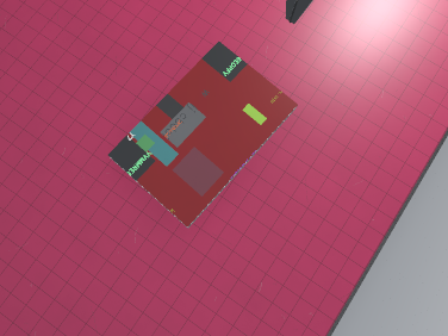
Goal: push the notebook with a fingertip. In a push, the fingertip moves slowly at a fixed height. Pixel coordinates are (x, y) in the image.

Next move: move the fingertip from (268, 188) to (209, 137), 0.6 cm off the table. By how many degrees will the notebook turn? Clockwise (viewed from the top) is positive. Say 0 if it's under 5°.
0
